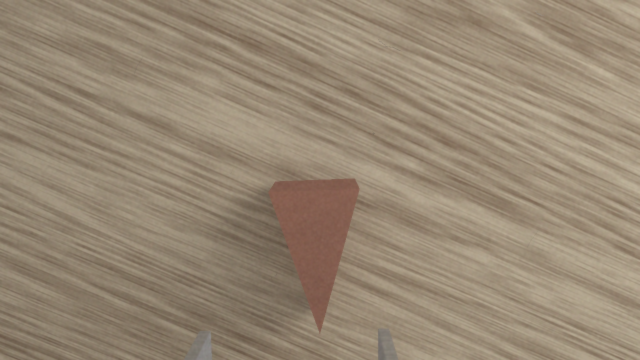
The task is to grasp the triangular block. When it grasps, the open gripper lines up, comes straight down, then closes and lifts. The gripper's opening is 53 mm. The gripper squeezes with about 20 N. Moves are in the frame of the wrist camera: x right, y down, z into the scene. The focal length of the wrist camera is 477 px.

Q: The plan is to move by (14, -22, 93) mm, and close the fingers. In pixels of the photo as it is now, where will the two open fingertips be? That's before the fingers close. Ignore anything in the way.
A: (280, 250) and (383, 248)

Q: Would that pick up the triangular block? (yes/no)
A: yes
